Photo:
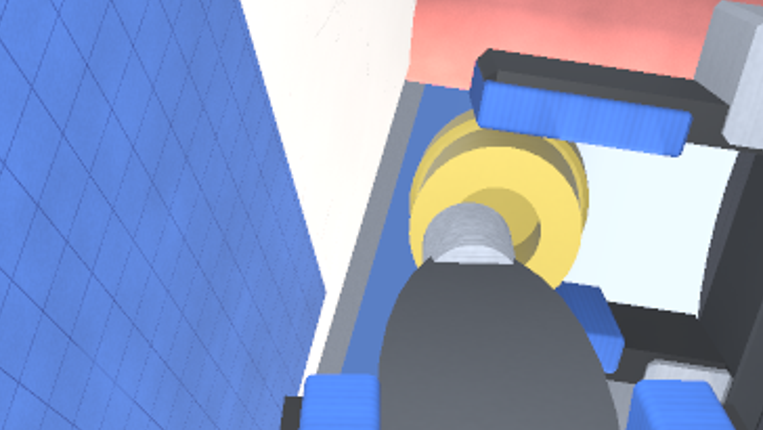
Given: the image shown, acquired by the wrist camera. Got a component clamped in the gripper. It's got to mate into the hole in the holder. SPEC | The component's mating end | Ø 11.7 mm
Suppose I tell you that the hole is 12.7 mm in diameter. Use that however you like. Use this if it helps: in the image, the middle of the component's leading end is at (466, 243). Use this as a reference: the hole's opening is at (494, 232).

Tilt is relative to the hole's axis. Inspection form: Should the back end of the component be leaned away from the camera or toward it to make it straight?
The back end should be leaned 4° toward the camera.

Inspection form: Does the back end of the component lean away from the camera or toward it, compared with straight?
The back end leans 4° away from the camera.

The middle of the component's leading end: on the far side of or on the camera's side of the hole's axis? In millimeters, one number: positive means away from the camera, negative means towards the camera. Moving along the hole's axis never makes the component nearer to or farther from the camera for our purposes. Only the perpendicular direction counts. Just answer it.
0

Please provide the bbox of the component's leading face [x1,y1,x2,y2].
[424, 203, 509, 282]

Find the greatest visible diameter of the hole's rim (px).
93

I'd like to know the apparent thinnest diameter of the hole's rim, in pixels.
88

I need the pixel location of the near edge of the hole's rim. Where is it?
(501, 187)

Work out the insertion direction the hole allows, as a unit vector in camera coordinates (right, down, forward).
[0.19, -0.46, 0.87]

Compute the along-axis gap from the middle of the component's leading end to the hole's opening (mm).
8

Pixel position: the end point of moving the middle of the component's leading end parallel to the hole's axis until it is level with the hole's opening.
(470, 227)

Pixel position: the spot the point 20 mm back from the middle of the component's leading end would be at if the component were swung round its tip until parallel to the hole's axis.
(456, 295)

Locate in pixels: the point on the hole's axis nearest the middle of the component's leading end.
(492, 249)

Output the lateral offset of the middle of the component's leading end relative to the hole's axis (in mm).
3
